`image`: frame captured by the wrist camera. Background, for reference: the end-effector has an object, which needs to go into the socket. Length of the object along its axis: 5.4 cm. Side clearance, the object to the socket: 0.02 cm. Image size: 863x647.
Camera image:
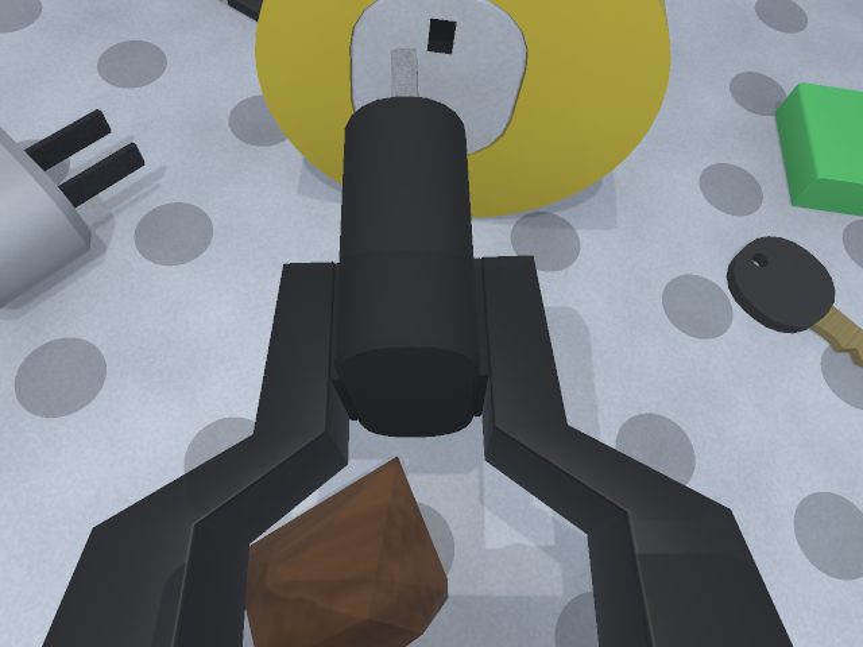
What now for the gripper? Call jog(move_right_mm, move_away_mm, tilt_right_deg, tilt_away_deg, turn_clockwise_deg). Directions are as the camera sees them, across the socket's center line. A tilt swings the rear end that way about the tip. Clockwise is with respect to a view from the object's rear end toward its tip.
jog(4.3, 1.4, -6, 0, 7)
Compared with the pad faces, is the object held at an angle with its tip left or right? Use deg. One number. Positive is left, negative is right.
0.0
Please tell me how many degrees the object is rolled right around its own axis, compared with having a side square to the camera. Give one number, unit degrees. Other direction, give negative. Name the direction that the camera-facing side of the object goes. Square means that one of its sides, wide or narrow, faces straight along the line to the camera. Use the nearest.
-2.6
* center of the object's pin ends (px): (408, 111)
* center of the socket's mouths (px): (435, 86)
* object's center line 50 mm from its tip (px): (411, 373)
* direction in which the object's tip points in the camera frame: [-0.03, -0.90, 0.43]
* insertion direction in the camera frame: [0.07, -0.90, 0.44]
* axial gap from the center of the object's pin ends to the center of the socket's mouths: 8 mm
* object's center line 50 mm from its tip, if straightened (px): (378, 370)
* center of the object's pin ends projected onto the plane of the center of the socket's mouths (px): (412, 77)
